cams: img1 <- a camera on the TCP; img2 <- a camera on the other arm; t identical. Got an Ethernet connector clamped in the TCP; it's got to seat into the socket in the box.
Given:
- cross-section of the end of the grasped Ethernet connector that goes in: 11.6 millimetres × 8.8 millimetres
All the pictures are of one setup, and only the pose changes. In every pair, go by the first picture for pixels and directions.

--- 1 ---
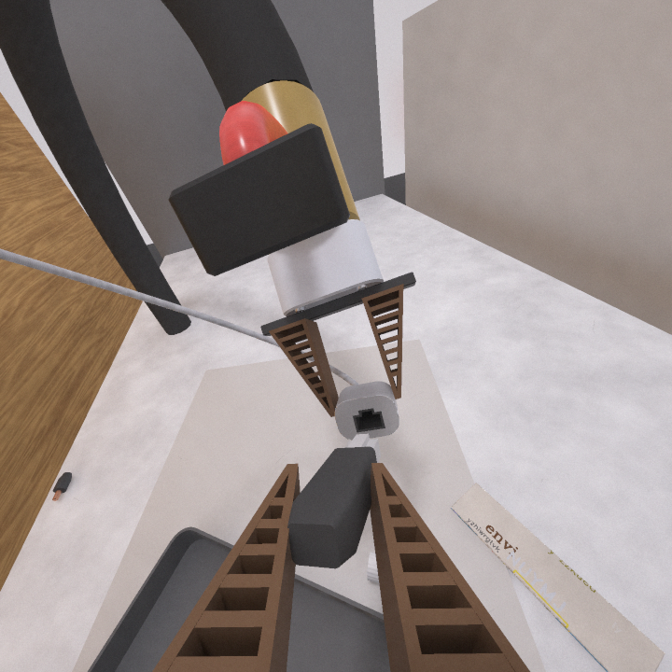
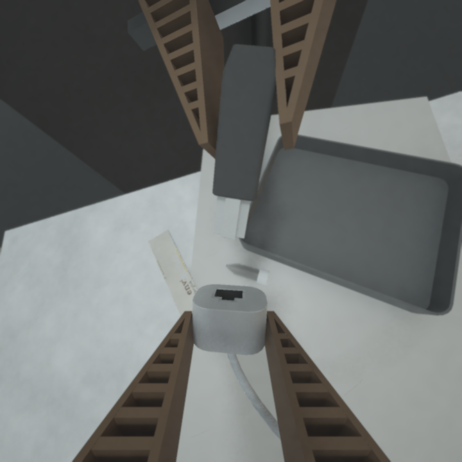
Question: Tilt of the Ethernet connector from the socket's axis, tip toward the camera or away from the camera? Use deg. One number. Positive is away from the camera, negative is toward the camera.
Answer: 12
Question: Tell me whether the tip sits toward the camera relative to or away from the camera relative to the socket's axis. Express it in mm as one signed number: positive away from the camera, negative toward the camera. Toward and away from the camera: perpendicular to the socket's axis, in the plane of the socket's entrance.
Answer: -4.2
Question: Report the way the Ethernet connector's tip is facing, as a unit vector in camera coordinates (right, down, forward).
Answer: [0.31, -0.02, 0.95]
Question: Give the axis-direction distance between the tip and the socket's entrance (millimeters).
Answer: 27.9 mm

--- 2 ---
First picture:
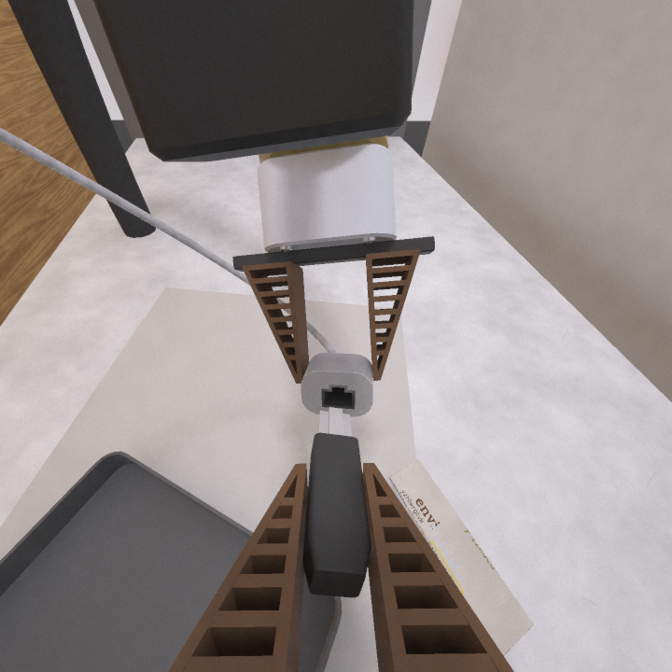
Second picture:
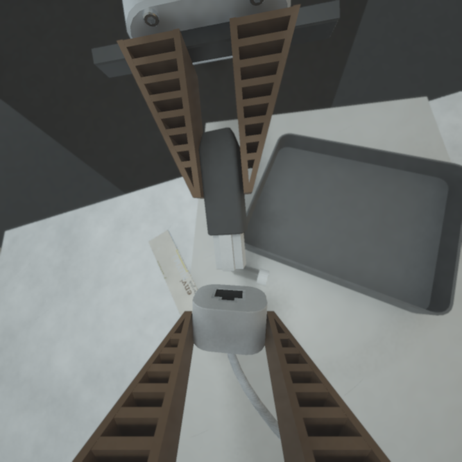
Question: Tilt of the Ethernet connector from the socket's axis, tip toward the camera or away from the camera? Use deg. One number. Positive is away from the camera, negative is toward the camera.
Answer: 0
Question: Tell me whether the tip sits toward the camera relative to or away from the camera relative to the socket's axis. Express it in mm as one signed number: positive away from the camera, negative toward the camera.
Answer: 1.5
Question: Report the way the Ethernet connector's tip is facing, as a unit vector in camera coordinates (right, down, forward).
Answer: [0.00, -0.39, 0.92]
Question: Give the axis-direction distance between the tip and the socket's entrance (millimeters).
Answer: 11.8 mm

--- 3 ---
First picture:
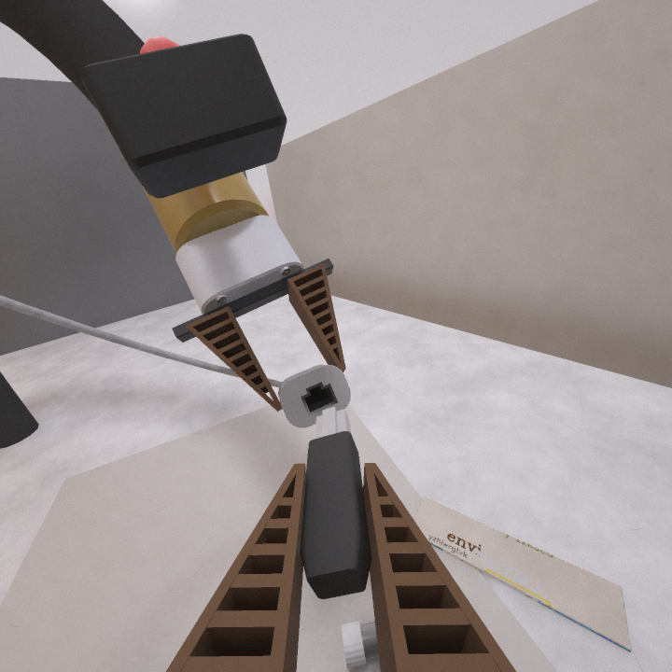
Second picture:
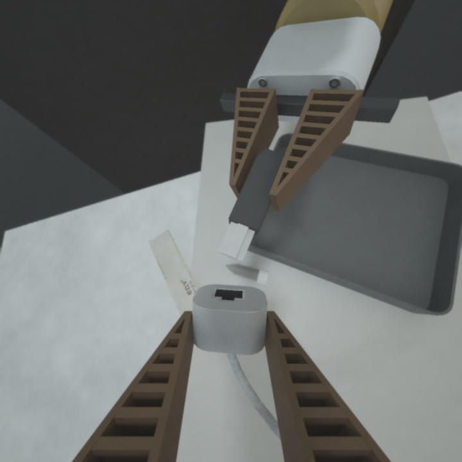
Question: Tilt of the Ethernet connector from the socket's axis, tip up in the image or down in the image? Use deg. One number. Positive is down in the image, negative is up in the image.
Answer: -28
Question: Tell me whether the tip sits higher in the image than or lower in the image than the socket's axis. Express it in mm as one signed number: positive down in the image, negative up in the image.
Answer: 5.7
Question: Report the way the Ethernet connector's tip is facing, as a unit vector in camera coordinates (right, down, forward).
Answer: [0.00, -0.39, 0.92]
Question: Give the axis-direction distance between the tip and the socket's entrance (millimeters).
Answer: 14.6 mm
